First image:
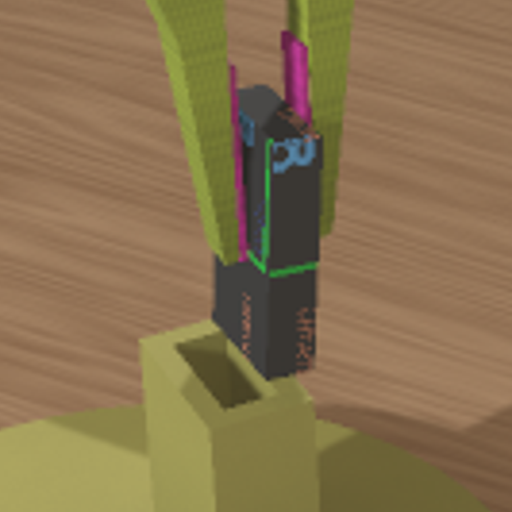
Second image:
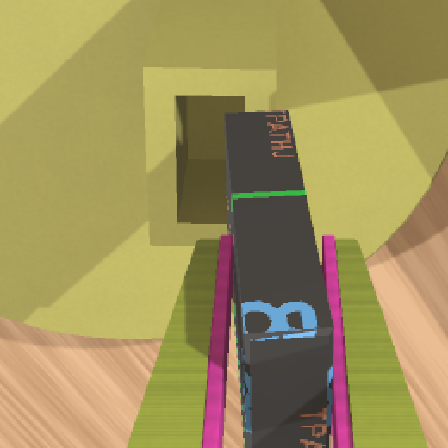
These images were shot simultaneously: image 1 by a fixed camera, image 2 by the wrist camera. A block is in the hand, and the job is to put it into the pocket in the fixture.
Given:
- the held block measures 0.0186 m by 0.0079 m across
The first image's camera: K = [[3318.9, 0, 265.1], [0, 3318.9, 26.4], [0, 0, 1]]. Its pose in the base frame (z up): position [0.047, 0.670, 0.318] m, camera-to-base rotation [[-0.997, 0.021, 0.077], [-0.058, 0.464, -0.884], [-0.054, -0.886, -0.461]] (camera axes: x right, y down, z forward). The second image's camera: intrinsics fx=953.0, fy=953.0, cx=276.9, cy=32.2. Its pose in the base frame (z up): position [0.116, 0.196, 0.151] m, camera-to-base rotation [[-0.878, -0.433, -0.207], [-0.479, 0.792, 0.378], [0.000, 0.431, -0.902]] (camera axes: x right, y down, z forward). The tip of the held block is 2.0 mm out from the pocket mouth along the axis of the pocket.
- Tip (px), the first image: (262, 347)
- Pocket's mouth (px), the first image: (225, 369)
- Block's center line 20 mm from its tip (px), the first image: (266, 228)
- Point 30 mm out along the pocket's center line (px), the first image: (212, 194)
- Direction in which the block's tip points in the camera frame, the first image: [-0.03, 0.91, 0.42]
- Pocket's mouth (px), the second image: (210, 162)
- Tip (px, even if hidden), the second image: (257, 173)
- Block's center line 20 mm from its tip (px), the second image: (270, 276)
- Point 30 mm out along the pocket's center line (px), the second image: (191, 327)
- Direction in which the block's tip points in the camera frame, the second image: [-0.09, -0.43, 0.90]
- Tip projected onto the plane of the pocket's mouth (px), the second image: (257, 164)
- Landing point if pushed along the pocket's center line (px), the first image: (263, 358)
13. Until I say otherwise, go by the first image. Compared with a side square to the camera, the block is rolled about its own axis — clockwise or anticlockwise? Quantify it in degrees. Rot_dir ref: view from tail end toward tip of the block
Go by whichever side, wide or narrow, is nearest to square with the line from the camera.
26° anticlockwise
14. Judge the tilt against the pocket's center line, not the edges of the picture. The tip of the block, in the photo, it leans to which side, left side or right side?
left
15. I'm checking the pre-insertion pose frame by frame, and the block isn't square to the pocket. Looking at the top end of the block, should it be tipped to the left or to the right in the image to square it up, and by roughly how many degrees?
To the left, about 5°
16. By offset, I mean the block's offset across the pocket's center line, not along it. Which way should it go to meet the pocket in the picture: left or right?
Left
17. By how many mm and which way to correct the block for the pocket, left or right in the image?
5.7 mm left
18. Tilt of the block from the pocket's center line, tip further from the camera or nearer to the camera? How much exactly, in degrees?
2° nearer
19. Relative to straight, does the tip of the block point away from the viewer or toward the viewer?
toward
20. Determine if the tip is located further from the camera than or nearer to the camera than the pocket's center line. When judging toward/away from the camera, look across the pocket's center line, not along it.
Further
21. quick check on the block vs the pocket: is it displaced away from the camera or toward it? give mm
away from the camera, 2.0 mm
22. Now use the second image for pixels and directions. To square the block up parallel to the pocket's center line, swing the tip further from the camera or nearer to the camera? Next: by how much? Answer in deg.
1° nearer
